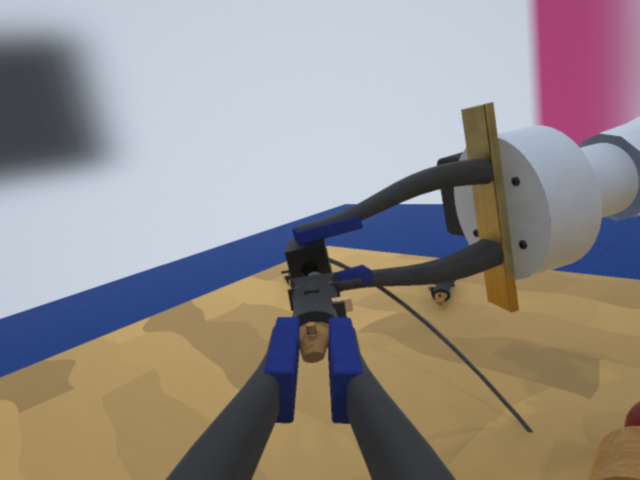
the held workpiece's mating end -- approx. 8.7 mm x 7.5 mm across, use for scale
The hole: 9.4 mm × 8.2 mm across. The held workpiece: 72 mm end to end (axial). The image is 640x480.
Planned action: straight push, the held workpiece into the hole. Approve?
No. Turn the held workpiece 4° counterclockwise, as seen from its back end. Shift the held workpiece 2.5 mm left and 0.6 mm closer to the camera. Then slide it straight in.
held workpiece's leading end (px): (314, 279)
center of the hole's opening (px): (309, 269)
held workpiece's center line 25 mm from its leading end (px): (314, 298)
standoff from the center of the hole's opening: 13.4 mm
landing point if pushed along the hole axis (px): (314, 270)
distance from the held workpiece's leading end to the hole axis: 2.6 mm
